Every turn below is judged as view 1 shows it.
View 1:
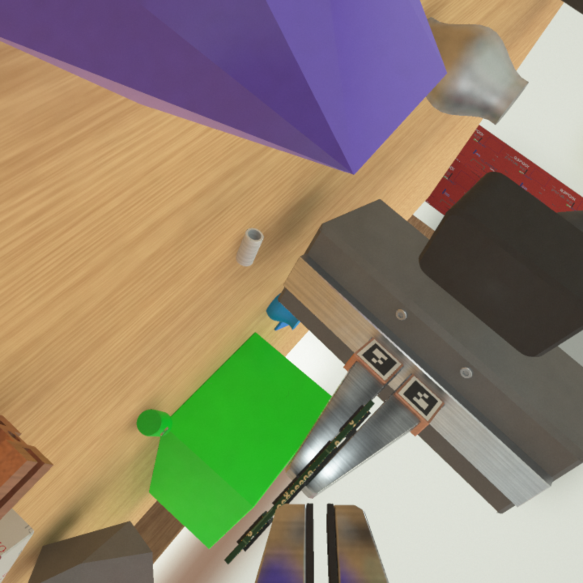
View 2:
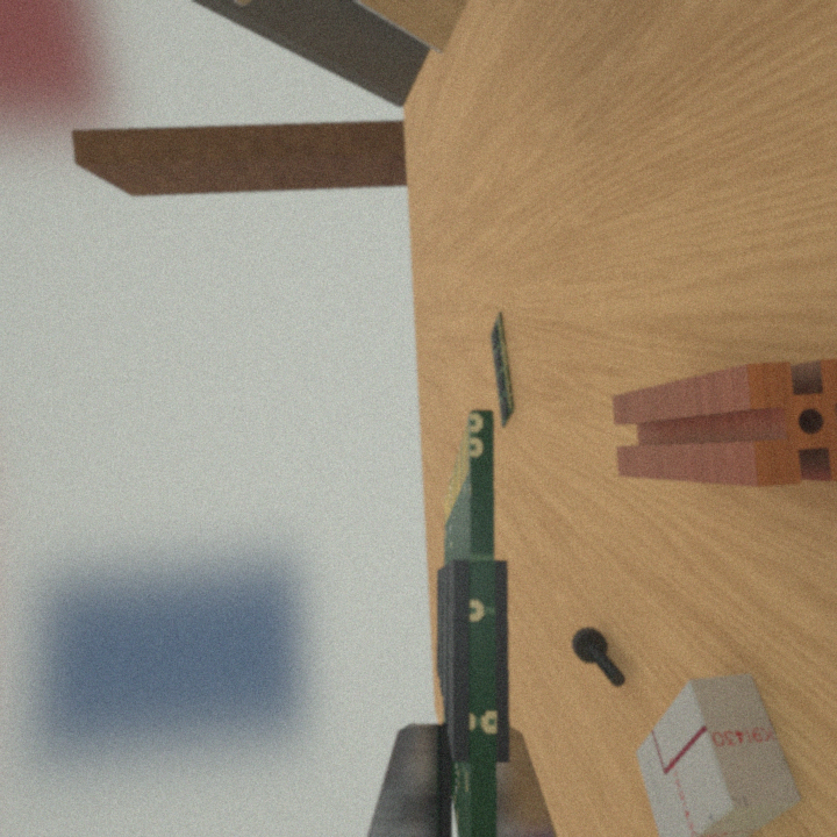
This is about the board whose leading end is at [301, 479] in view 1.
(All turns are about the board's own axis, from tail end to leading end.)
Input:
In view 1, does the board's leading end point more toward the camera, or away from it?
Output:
Toward

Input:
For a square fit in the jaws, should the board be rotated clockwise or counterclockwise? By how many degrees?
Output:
Clockwise, 1 degree

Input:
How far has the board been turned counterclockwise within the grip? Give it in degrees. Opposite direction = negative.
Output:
1
